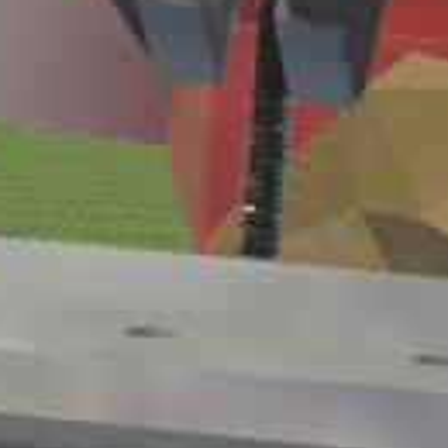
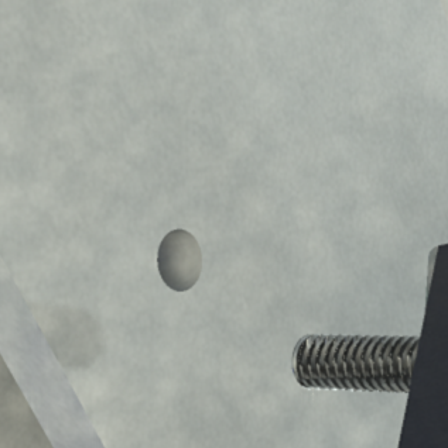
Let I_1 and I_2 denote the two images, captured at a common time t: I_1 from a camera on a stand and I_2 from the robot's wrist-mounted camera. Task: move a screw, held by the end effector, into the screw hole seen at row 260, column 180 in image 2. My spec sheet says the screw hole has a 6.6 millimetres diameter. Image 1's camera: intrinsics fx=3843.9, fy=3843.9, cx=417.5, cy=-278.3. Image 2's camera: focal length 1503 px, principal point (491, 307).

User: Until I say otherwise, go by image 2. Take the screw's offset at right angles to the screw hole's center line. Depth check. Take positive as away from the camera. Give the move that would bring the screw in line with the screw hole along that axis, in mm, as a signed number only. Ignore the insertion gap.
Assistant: -7.9

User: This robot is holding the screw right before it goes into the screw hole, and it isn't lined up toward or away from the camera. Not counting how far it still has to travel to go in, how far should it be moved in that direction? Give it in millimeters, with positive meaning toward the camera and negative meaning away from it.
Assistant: +7.9 mm

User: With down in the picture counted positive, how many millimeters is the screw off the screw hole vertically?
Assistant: 10.8 mm

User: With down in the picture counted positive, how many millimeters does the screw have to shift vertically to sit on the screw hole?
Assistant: -10.8 mm
